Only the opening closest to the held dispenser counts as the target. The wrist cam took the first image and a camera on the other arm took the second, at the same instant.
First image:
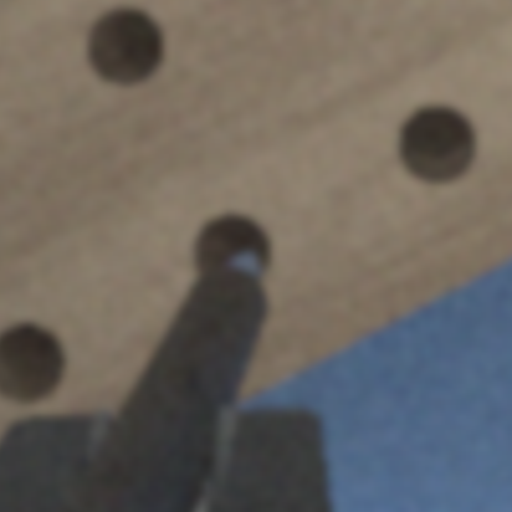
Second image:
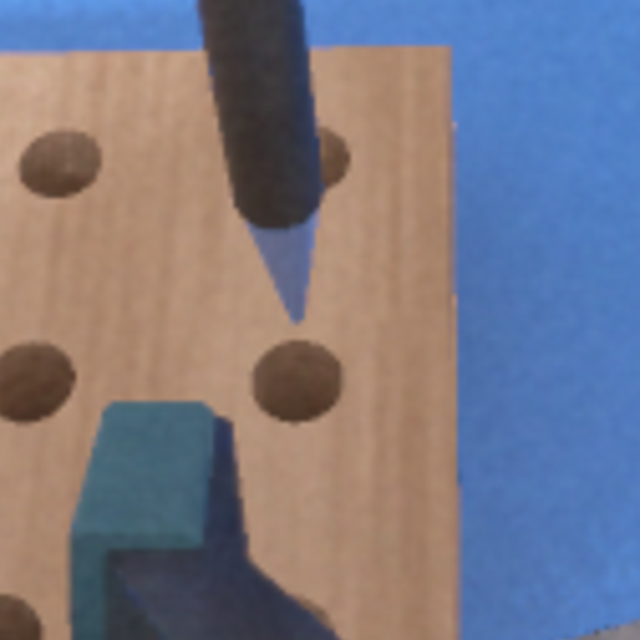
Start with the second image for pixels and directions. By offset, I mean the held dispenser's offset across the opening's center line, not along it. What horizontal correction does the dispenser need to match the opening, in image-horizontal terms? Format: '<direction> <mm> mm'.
left 1.0 mm
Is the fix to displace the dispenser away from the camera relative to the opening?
No
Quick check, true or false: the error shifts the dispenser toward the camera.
False
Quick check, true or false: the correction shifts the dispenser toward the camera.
True
